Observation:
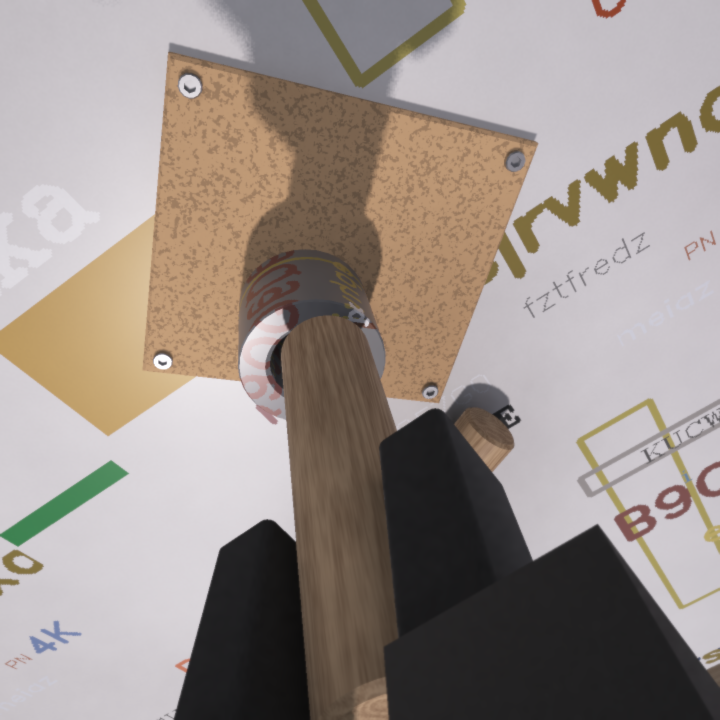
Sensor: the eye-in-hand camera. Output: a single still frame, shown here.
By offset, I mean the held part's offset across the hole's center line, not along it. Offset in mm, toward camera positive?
9 mm

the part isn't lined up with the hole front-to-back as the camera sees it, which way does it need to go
back, away from the camera

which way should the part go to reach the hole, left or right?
left

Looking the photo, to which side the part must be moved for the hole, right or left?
Left

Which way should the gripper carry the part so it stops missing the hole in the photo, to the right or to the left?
It should carry it to the left.

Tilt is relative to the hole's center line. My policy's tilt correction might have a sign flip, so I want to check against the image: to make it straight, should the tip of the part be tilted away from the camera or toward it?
The tip should be tilted toward the camera.

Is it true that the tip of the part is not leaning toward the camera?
Yes

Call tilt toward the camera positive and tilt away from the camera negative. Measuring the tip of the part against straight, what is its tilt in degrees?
-2°
